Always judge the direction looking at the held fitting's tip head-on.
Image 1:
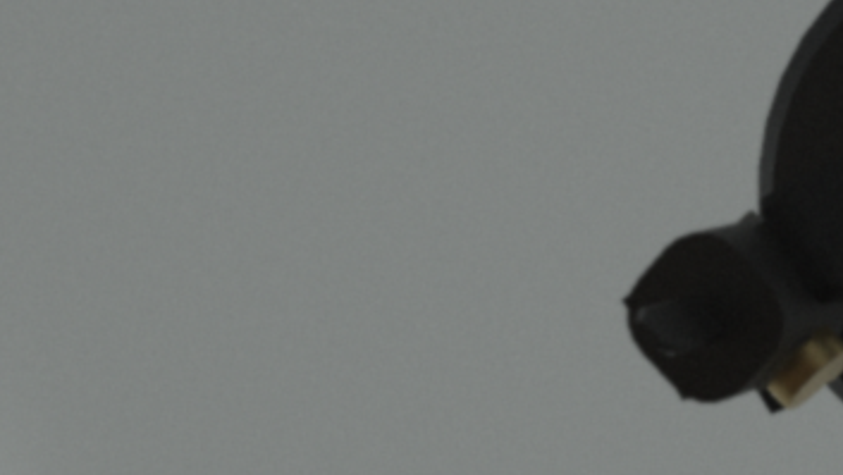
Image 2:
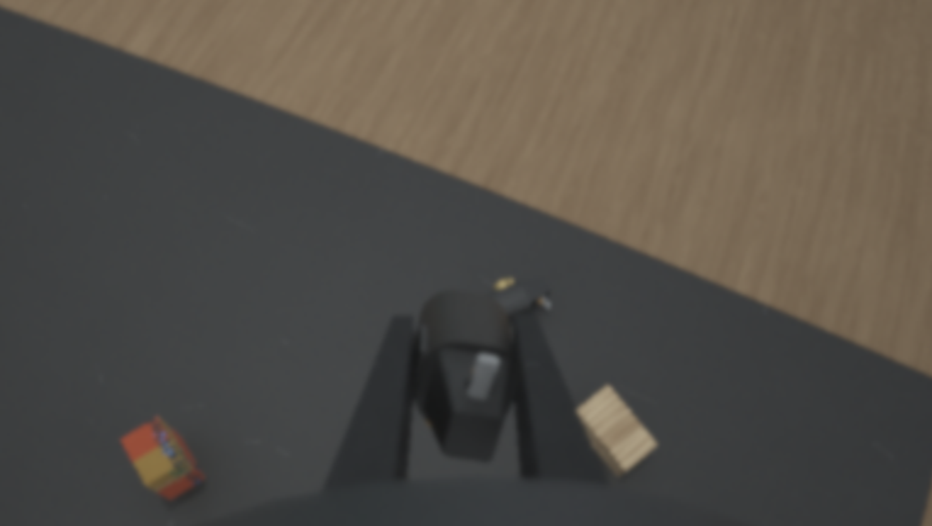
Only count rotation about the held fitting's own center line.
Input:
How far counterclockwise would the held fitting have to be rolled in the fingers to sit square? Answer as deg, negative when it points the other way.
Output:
-13
